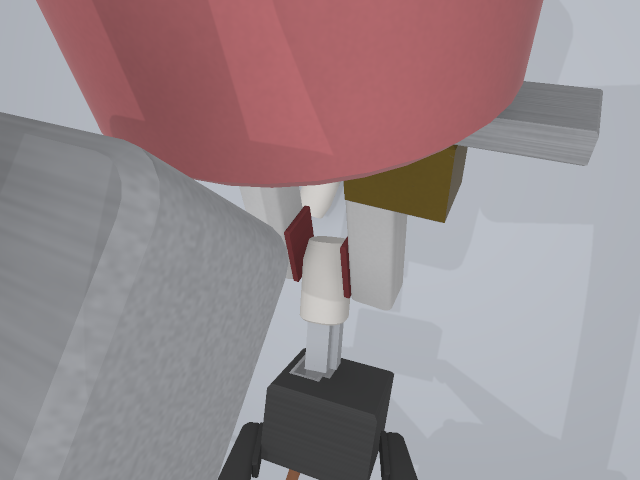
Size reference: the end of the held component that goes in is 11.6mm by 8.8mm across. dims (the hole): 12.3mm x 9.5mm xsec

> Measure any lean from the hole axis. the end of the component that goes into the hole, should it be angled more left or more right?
left

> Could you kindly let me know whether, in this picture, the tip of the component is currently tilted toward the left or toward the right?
The tip is tilted toward the right.

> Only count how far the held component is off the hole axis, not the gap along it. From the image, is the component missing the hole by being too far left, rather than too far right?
No

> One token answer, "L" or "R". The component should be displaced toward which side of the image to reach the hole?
L

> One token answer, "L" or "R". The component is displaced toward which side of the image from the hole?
R

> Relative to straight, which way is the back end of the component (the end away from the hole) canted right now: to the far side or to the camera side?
Far side

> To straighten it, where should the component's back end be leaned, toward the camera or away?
It should be leaned toward the camera.
